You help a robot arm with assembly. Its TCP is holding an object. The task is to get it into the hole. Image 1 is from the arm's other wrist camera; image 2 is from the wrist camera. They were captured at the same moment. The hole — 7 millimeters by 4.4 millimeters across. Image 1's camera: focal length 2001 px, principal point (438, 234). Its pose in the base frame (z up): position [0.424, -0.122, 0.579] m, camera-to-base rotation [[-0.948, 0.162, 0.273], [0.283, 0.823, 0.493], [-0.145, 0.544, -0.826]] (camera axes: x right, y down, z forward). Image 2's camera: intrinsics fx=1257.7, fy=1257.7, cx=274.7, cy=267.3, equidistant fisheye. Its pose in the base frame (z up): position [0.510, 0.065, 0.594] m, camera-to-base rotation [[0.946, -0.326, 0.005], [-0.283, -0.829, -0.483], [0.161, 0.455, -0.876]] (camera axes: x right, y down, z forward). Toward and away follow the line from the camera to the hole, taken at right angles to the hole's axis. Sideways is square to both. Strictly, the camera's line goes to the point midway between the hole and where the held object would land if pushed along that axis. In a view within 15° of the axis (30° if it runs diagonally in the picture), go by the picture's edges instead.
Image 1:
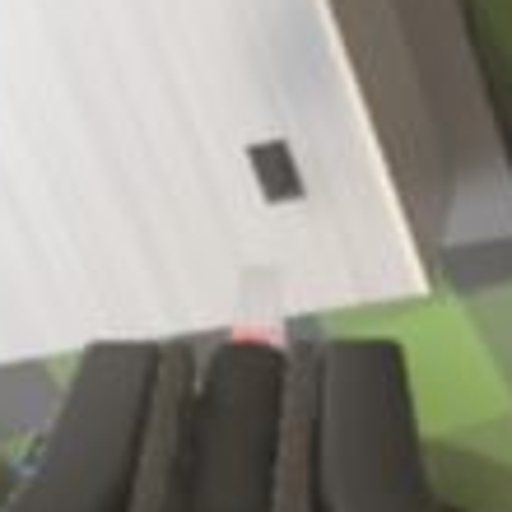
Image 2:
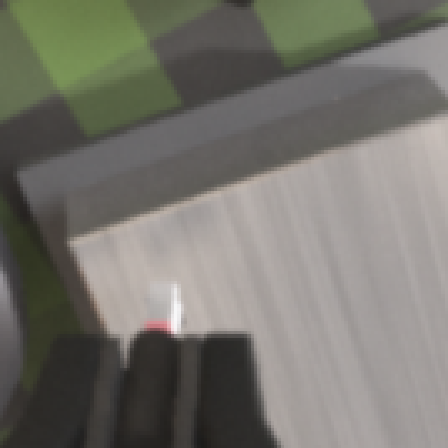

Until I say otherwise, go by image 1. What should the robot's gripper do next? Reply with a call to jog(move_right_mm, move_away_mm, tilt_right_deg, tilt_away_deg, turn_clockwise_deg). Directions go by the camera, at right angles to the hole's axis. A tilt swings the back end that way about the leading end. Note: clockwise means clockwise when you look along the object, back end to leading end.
jog(-3.2, -6.9, -7, 6, -16)

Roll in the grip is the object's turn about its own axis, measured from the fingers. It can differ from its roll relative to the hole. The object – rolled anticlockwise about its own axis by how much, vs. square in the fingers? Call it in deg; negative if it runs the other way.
0
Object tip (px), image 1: (263, 292)
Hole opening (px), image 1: (276, 172)
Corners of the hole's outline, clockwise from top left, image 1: (243, 145), (285, 138), (308, 198), (266, 205)
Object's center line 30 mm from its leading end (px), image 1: (239, 484)
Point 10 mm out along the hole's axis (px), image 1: (253, 227)
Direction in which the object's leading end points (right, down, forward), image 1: [-0.01, -0.51, 0.86]
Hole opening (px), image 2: (165, 311)
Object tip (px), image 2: (165, 299)
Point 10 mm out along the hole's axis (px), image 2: (171, 342)
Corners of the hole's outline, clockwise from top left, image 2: (145, 298), (171, 289), (185, 324), (159, 333)
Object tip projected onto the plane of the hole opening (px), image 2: (160, 270)
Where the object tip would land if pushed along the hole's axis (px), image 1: (284, 237)
